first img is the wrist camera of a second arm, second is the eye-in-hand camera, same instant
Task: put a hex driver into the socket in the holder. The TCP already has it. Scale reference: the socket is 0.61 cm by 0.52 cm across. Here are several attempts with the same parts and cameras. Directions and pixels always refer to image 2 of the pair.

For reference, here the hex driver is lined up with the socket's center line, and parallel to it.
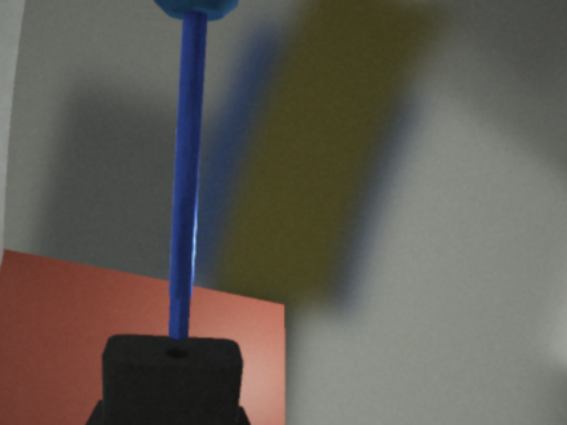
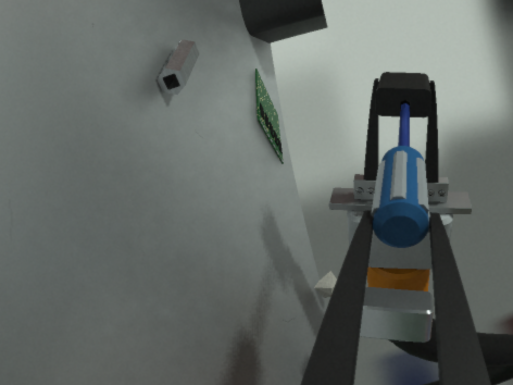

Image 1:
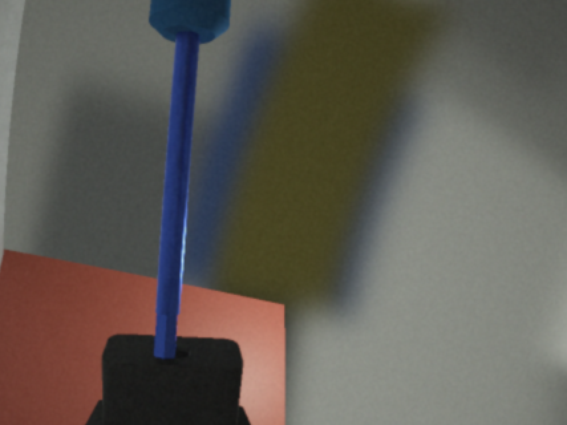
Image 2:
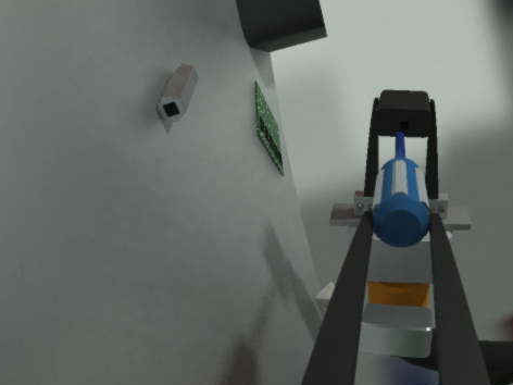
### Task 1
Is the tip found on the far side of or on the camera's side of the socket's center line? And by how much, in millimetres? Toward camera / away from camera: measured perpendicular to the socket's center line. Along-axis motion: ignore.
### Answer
far side, 6 mm

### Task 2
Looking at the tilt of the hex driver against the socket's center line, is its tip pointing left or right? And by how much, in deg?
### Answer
left, 1 degree

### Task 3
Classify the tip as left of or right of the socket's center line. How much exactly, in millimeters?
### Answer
left, 3 mm

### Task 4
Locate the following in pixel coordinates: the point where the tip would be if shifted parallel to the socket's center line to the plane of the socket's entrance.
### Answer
(399, 134)

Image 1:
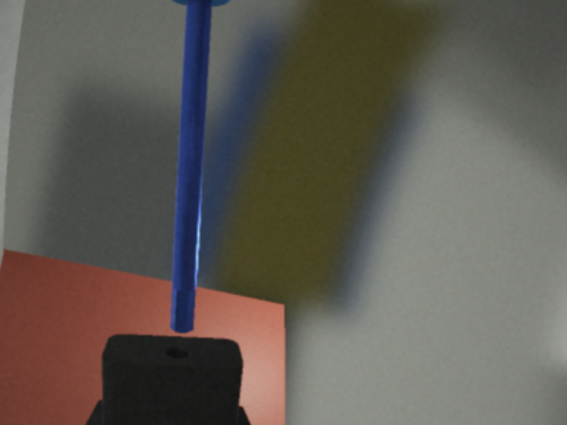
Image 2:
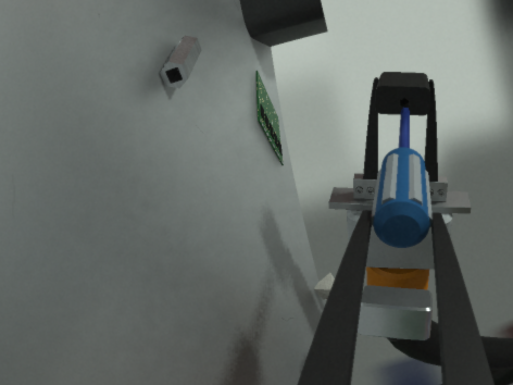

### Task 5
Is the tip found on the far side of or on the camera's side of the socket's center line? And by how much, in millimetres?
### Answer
far side, 3 mm

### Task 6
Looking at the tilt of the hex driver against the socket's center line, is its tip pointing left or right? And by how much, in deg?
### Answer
0 degrees

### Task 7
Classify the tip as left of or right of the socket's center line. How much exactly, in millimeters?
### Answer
right, 1 mm

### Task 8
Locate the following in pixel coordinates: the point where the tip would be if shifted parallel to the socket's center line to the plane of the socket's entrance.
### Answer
(405, 107)

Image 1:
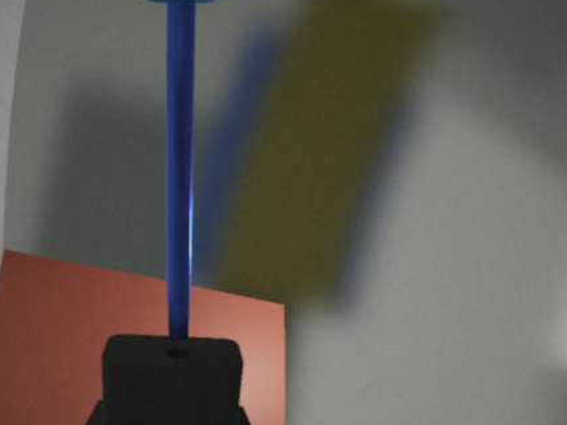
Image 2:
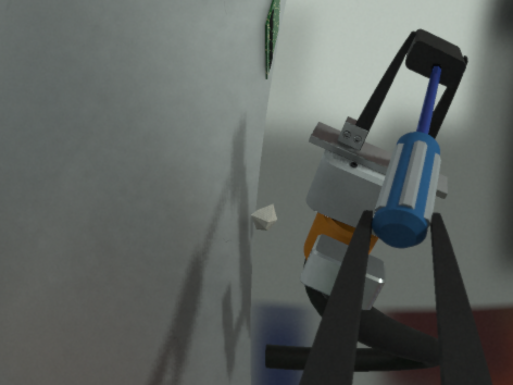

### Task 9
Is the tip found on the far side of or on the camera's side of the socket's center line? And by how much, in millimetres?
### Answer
0 mm

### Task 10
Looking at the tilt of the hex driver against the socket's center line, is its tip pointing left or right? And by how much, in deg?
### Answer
right, 8 degrees

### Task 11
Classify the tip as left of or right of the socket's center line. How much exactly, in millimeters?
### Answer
0 mm

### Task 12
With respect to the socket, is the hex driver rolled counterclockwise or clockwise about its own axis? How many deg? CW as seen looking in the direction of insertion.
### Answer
counterclockwise, 3 degrees

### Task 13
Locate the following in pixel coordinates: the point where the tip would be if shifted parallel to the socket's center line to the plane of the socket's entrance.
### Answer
(436, 67)

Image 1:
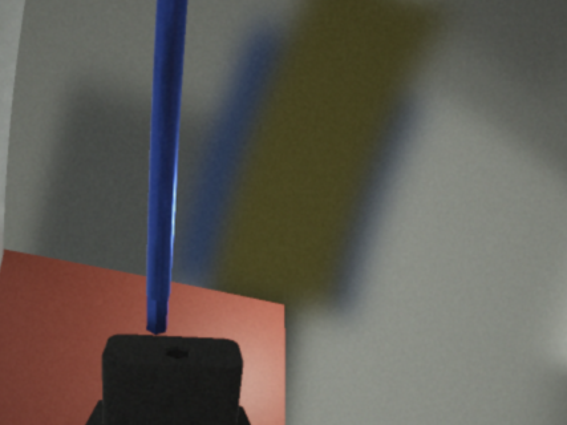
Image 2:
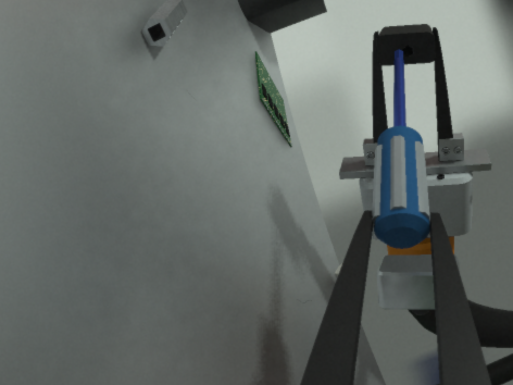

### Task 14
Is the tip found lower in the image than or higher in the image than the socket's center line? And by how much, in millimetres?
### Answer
0 mm

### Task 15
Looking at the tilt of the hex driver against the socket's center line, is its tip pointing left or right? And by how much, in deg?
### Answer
left, 2 degrees

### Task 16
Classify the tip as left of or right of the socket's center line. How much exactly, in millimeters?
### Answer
left, 5 mm

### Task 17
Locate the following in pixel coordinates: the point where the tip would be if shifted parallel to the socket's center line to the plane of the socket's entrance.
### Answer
(399, 51)

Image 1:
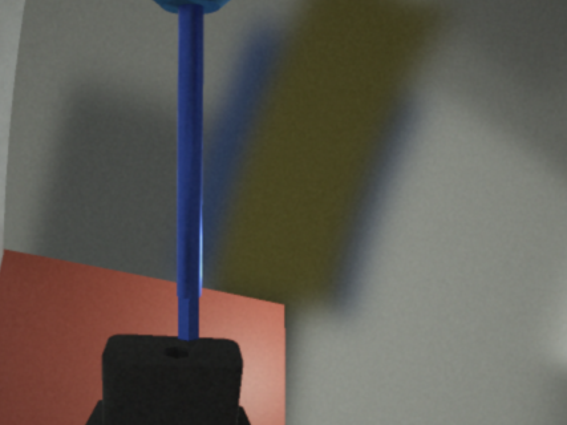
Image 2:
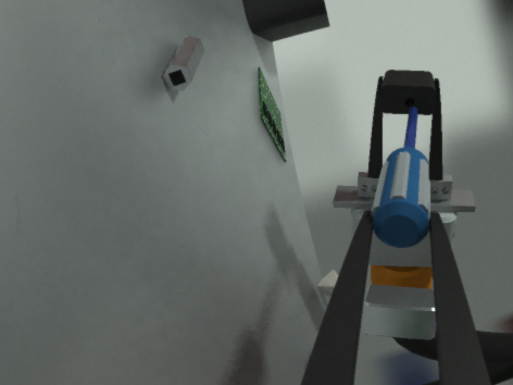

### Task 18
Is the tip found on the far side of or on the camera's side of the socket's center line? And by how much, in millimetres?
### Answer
far side, 3 mm

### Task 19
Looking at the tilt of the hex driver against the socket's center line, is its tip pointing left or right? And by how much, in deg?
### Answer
right, 2 degrees

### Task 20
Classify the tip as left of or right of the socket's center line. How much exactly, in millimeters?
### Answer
right, 2 mm

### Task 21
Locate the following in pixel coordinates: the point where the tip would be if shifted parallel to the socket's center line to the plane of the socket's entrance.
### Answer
(413, 107)
